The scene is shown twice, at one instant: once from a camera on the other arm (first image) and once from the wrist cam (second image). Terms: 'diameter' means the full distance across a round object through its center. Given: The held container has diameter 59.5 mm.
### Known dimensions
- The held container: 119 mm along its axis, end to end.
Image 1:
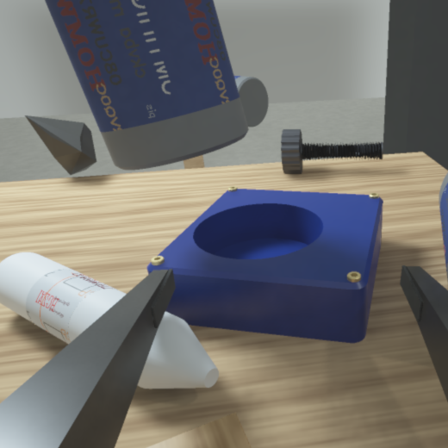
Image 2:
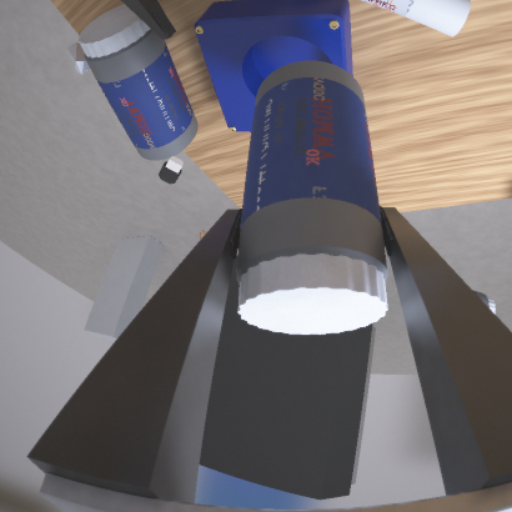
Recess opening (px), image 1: (259, 227)
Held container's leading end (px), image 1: (184, 149)
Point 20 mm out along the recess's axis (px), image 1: (255, 190)
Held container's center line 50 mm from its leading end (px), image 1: (141, 25)
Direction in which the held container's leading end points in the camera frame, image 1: [0.21, 0.88, 0.43]
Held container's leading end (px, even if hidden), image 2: (310, 102)
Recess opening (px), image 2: (288, 77)
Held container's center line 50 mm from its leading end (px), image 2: (310, 172)
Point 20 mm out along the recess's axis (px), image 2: (281, 96)
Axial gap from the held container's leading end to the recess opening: 43.9 mm
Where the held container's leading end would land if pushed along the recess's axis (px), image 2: (323, 58)
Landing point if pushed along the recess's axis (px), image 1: (200, 238)

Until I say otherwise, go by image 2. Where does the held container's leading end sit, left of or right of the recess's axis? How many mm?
Right, 17.2 mm

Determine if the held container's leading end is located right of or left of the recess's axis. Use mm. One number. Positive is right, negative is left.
17.2

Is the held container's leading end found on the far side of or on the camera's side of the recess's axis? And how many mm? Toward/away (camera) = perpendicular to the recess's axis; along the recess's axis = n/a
Camera's side, 24.0 mm

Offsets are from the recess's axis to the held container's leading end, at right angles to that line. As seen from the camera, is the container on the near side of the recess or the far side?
near

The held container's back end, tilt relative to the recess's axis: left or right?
Right

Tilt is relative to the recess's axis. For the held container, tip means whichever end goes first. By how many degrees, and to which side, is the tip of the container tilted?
11° to the left

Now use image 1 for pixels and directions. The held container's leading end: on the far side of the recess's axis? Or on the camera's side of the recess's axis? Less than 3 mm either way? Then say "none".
Camera's side

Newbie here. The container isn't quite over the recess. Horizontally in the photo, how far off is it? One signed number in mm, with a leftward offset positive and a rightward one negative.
+29.3 mm
